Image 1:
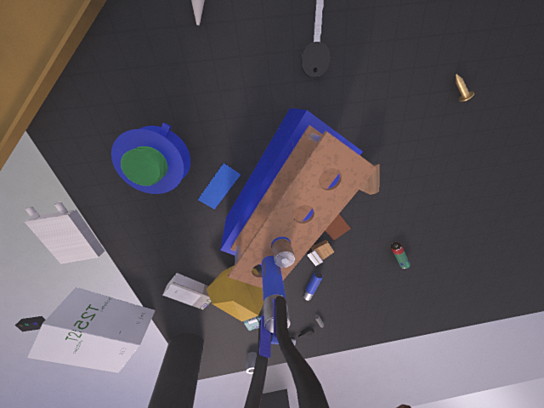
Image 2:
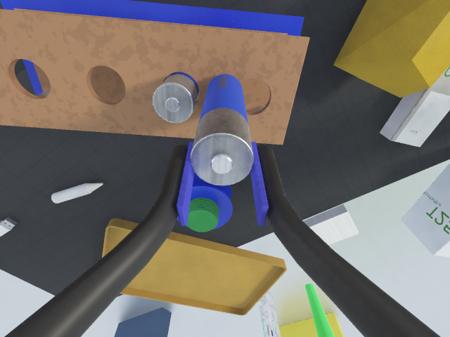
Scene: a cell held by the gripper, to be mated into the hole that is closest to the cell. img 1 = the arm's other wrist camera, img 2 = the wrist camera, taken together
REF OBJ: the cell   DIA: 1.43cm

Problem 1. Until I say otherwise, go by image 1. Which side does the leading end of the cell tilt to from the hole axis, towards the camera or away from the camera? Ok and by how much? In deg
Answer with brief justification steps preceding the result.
If it were straight, the cell would be seen about 45° from end-on
It's seen about 42° from end-on
Its rear end leans 45 - 42 = 3° towards the camera, so its leading end points away from the camera
So: 3° away
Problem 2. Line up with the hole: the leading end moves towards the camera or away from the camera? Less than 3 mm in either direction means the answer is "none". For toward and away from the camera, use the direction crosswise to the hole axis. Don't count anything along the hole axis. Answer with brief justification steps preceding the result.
Image 1: leading end at [270, 262], hole at [261, 270]
Image 2: leading end at [224, 92], hole at [252, 97]
Let g be the gap along the axis, d the offset away from image 1's camera, and s the offset to the right in image 1
s ≈ 8.1 mm
In image 1 it looks -5.4 mm out along the axis: 0.73 g + 0.69 d - 0.02 s = -5.4
In image 2 it looks -9.4 mm across the axis (right is positive): 0.99 d - 0.1 s = -9.4
Solving: g = 1.0 mm, d = -8.7 mm
So: away
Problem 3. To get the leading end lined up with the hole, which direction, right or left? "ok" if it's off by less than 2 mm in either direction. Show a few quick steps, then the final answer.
Leading end at [270, 262], hole at [261, 270]
Gap along the axis ≈ 1.0 mm
Pushed straight in, it lands at [270, 261]
Its miss has a component of 10.2 px right
Scale that way ≈ 1.26 px/mm
Offset = 10.2 / 1.26 = 8.1 mm
So: left
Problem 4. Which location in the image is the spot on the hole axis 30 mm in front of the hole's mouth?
[264, 305]
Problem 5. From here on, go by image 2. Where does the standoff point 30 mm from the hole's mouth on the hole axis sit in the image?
[264, 125]
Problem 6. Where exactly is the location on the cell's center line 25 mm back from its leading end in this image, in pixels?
[223, 117]
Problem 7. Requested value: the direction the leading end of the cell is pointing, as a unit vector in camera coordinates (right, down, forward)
[0.02, -0.59, 0.81]
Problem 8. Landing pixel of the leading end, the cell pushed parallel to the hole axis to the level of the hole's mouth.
[224, 91]
